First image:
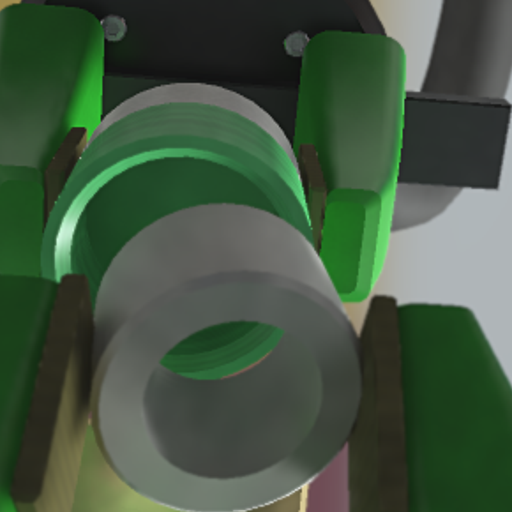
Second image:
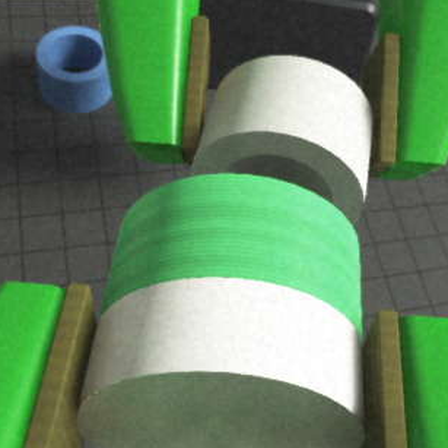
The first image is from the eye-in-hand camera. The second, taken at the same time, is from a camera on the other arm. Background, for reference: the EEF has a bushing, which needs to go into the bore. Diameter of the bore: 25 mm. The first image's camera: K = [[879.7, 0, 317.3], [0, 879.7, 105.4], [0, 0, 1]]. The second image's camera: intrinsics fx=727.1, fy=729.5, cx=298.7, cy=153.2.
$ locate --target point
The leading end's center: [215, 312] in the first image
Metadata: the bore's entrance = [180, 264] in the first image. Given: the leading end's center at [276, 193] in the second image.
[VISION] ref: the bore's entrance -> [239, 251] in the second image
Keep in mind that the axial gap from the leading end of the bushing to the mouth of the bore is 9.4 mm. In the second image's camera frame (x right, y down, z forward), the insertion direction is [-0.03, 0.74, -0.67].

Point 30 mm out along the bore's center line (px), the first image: [158, 425]
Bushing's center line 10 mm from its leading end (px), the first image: [226, 365]
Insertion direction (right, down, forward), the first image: [-0.09, -0.26, 0.96]
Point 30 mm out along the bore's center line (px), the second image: [255, 92]
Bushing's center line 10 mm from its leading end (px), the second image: [287, 142]
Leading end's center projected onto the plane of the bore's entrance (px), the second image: [272, 250]
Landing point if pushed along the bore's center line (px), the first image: [216, 272]

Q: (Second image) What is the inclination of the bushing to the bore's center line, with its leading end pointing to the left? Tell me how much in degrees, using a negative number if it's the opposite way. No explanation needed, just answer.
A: 7

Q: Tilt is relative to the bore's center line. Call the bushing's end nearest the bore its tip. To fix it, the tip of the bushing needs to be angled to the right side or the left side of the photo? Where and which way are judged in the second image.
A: It needs to be angled to the right side.

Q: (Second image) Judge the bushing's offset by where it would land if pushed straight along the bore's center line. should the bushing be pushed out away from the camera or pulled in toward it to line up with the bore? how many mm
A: pushed out away from the camera, 1 mm

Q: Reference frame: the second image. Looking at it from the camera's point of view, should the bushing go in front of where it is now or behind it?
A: behind

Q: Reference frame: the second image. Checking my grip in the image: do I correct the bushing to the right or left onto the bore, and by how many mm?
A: Left, 4 mm

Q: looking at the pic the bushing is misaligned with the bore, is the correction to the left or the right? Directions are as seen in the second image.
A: to the left
